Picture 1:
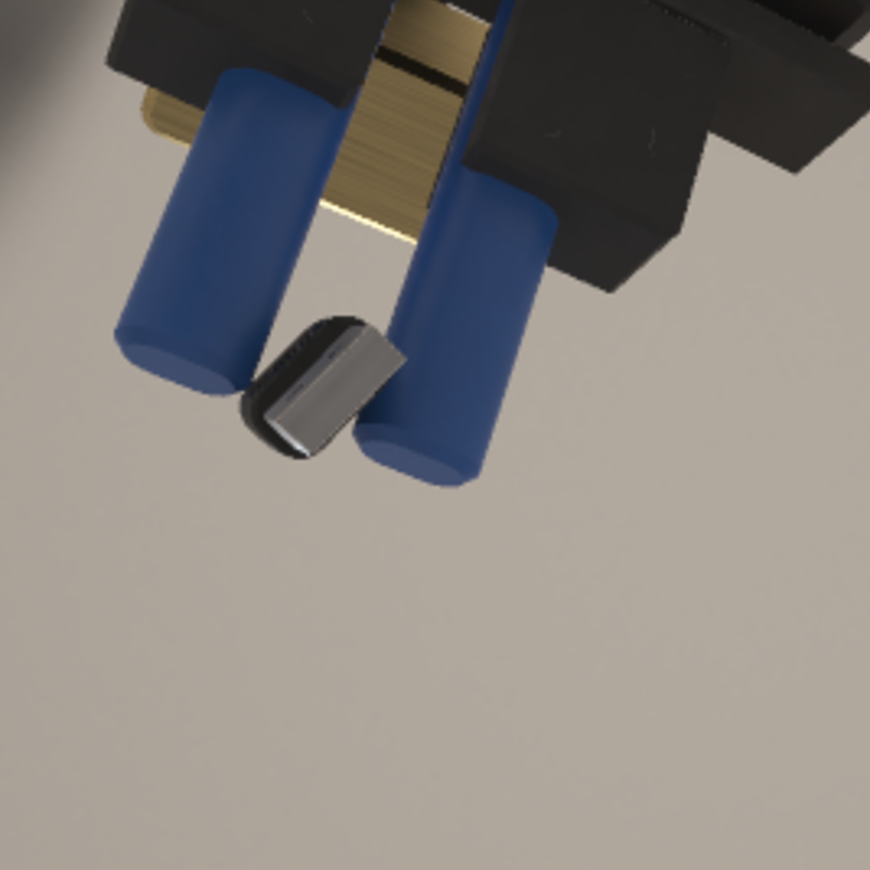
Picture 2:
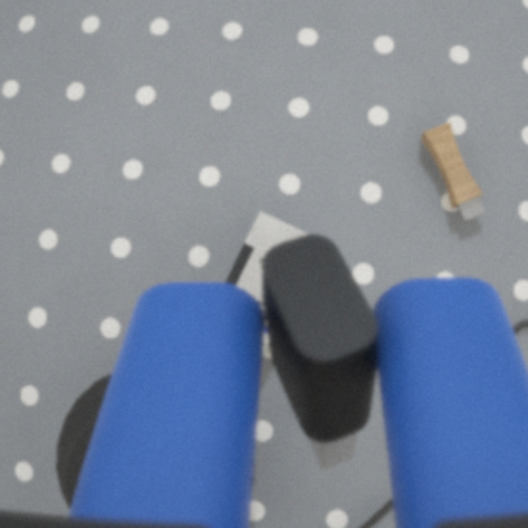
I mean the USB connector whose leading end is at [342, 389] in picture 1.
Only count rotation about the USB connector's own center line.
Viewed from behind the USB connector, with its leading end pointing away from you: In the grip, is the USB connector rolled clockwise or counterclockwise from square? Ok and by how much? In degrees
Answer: counterclockwise, 22 deg

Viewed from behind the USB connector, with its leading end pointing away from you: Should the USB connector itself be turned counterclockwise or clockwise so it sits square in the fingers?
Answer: clockwise

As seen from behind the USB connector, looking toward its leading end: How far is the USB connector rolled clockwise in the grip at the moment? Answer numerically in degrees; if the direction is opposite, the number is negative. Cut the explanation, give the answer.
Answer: -22
